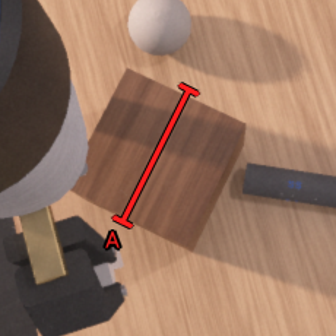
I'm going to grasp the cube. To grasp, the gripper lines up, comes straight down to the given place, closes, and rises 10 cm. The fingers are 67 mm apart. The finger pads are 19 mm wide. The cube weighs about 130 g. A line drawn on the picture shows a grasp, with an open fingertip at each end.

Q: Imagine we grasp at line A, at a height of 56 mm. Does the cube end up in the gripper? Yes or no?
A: Yes
